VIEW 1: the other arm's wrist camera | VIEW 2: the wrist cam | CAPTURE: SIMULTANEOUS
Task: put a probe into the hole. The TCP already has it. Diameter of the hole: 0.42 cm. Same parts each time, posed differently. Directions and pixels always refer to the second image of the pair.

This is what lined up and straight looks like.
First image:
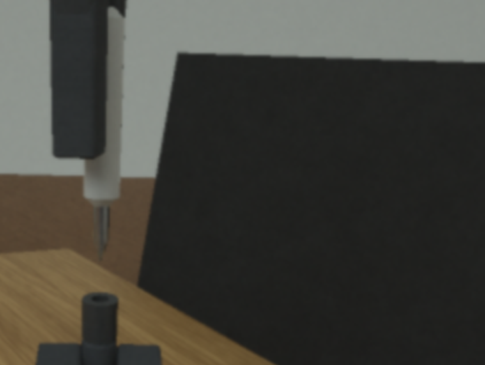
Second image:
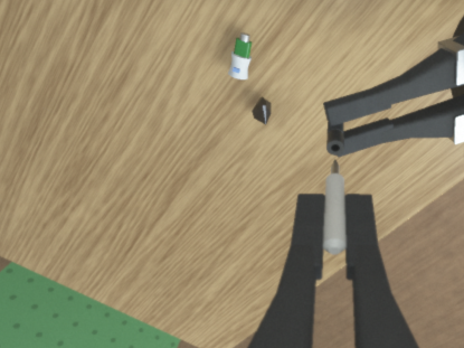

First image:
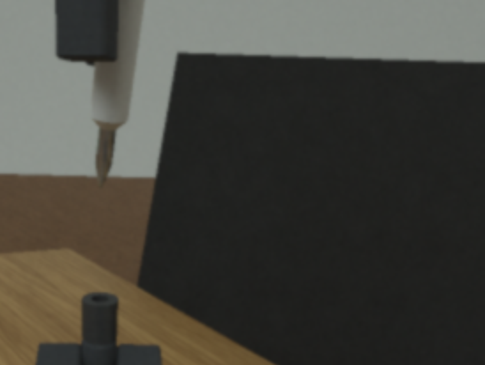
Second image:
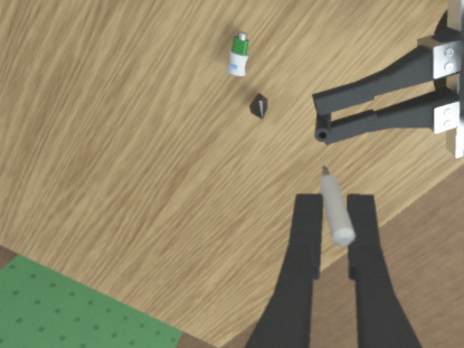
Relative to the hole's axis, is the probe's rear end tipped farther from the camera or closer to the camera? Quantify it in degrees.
8.5° closer
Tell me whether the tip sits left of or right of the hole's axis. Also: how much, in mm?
1.5 mm right
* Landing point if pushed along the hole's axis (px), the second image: (325, 135)

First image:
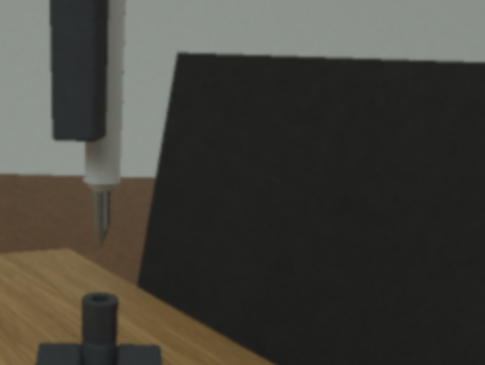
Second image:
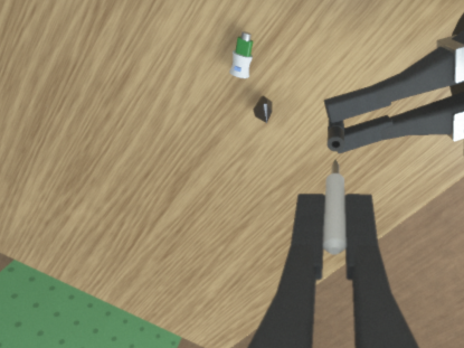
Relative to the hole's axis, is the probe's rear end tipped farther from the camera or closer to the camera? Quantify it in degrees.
0.0°
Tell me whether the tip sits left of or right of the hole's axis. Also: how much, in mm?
0.1 mm left
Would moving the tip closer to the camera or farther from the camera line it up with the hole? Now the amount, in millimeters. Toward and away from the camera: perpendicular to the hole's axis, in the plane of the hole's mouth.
0.0 mm
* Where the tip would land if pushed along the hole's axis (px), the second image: (335, 144)

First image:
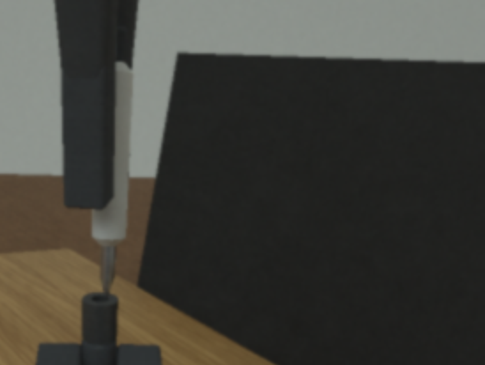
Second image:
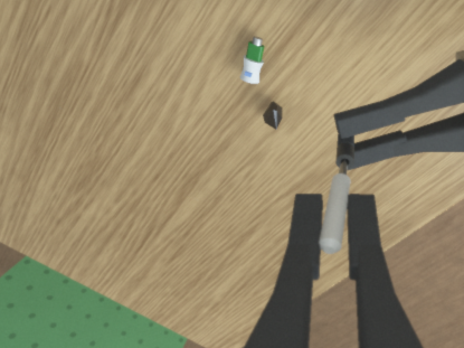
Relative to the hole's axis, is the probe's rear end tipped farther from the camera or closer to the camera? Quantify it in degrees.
0.0°
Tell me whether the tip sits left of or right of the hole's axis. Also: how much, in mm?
0.1 mm left
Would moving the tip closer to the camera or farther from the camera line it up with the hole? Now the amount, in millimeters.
1.5 mm farther
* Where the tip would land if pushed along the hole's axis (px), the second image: (344, 159)

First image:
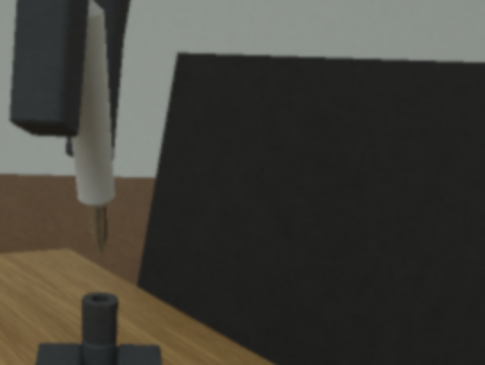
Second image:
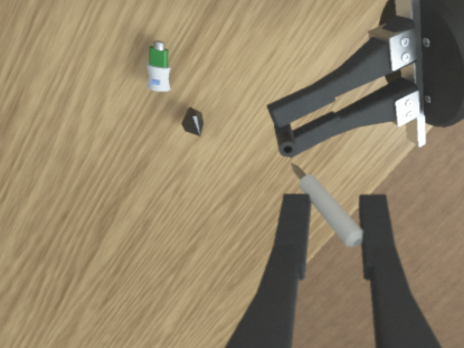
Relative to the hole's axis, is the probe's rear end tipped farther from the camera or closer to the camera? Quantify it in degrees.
3.1° farther
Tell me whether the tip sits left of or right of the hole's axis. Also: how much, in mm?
0.1 mm left
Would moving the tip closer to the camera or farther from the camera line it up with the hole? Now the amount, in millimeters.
0.1 mm farther
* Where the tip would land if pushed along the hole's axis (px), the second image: (287, 149)

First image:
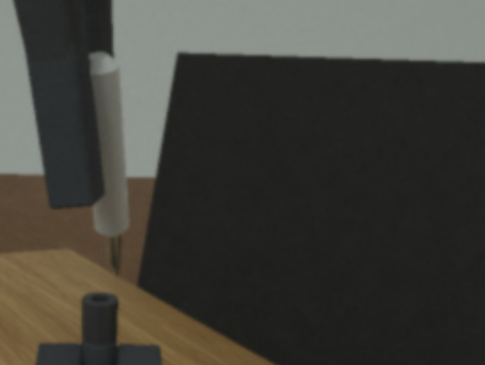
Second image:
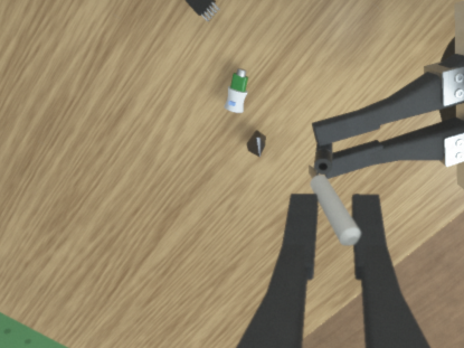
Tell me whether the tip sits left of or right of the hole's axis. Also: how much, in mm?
6.5 mm left
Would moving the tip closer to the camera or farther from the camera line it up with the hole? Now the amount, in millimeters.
1.9 mm farther
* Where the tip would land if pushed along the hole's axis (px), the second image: (309, 161)
